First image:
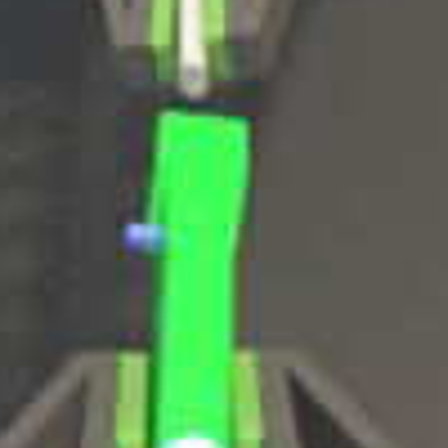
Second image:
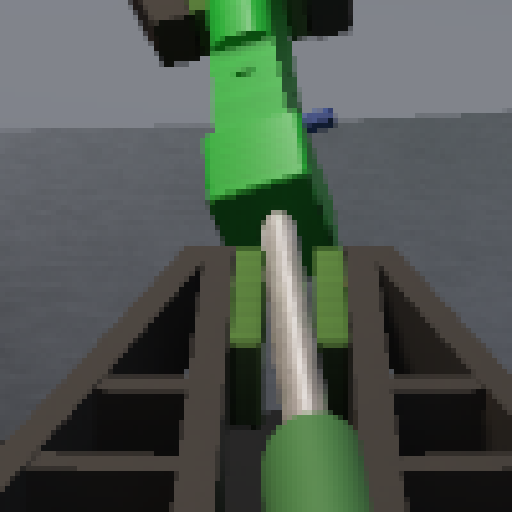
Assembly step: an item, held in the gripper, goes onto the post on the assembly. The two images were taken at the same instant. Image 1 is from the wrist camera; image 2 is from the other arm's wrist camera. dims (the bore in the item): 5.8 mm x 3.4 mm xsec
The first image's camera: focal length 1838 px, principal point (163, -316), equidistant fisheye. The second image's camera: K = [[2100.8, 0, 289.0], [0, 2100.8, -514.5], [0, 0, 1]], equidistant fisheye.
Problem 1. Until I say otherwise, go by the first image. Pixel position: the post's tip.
(193, 80)
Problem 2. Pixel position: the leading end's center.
(197, 161)
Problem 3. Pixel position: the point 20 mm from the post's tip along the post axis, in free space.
(194, 210)
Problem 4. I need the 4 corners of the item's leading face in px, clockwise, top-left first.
(161, 111), (246, 120), (232, 209), (149, 200)
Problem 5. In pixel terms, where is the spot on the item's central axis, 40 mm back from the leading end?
(190, 378)
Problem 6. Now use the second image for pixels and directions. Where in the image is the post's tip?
(279, 241)
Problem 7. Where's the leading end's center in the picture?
(276, 236)
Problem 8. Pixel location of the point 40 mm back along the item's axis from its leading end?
(248, 12)
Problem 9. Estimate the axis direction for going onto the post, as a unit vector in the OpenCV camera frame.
[0.06, 0.00, -1.00]
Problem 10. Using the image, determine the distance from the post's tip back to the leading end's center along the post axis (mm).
9.8 mm
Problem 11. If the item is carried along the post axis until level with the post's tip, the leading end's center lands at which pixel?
(282, 275)
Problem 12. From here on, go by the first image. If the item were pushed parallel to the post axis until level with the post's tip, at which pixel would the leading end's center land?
(196, 99)
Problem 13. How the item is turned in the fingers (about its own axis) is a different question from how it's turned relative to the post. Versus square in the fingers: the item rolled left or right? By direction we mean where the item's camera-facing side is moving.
right
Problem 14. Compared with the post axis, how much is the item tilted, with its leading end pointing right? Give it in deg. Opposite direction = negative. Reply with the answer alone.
1.4
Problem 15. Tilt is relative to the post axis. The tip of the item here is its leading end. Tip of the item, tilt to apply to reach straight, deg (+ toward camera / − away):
16.4°
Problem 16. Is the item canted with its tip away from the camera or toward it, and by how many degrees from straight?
Tip away from the camera, 16.4°
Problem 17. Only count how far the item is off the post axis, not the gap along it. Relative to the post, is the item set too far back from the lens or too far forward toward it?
Too far back from the lens, 3.2 mm.
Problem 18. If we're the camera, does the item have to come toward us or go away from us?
toward us
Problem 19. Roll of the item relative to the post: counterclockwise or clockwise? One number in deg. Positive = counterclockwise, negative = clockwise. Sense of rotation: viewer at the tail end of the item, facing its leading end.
-17.7
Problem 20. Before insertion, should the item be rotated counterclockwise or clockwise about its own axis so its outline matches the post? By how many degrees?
counterclockwise, 17.7°
